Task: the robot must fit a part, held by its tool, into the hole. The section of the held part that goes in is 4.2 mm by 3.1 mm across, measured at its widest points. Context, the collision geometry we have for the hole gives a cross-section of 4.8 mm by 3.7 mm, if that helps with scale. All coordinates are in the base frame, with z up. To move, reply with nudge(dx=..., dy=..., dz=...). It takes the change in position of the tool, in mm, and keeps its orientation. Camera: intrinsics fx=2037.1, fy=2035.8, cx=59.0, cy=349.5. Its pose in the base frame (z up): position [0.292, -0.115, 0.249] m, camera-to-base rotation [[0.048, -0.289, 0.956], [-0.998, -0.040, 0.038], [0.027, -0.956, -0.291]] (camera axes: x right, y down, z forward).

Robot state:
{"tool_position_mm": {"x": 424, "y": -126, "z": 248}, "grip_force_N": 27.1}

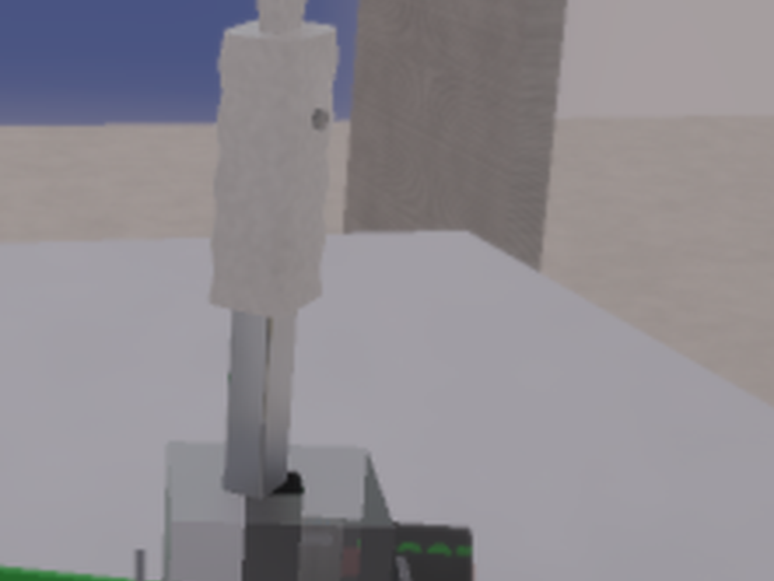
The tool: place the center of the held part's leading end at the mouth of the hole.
nudge(dx=2, dy=-2, dz=0)
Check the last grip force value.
27.1 N
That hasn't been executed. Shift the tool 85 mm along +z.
nudge(dx=0, dy=0, dz=85)
